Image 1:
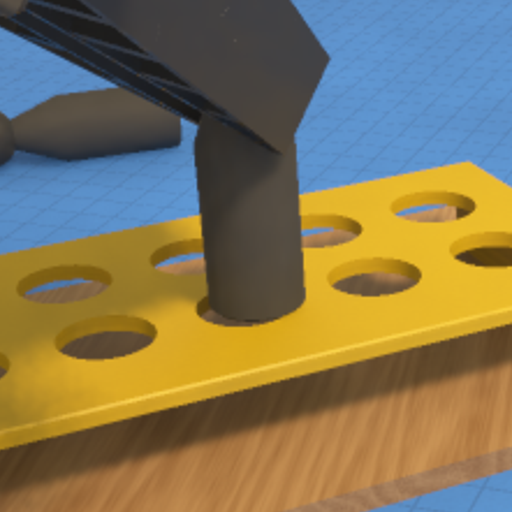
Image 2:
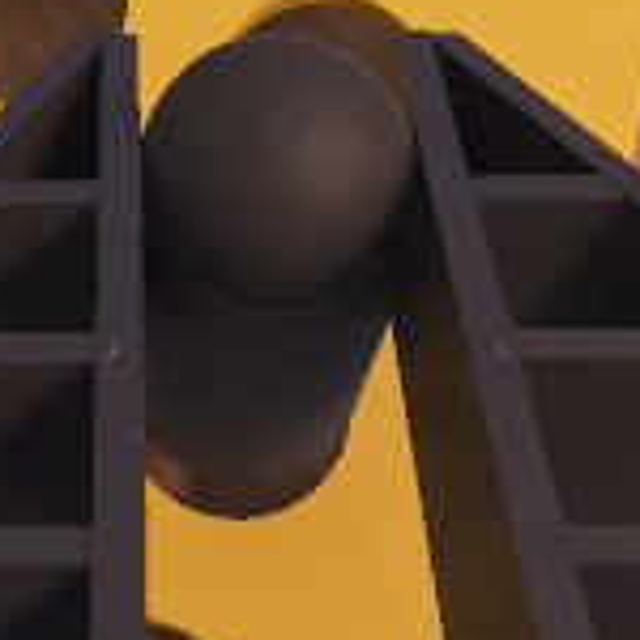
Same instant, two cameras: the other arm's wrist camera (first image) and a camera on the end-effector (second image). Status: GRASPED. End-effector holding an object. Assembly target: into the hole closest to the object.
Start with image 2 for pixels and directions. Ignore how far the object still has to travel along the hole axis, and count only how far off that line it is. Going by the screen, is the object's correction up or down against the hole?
The correction is down on the screen.
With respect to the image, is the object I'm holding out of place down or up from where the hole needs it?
up
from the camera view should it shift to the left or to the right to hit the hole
to the left
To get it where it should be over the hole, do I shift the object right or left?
left
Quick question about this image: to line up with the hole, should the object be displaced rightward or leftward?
It should be displaced leftward.
